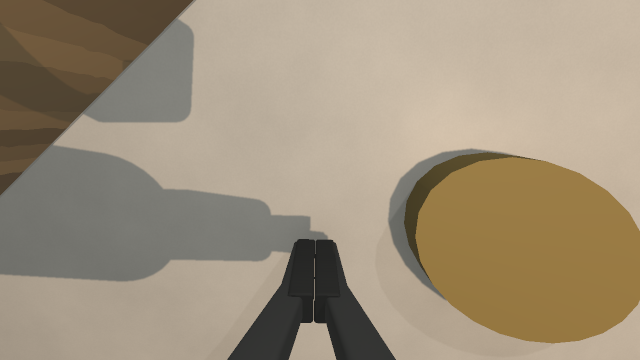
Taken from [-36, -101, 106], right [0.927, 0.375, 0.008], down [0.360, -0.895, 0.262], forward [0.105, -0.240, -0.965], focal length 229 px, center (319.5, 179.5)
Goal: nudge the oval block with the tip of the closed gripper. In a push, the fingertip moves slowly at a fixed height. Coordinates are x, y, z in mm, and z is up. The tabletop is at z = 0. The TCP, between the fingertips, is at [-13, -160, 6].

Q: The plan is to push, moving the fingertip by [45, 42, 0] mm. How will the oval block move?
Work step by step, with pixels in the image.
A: The push goes from [315, 250] to [437, 209].
In the image, it goes mostly right.
The center of mass is at [522, 253].
The push's line passes above the center of mass.
Pushing right, above the center of mass, turns it clockwise.
Answer: It slides, and turns clockwise by about 10° (seen from above).

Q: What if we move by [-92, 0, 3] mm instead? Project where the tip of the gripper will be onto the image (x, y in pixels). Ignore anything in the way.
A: [120, 185]

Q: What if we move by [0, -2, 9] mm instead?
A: [312, 265]

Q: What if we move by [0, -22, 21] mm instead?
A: [295, 319]
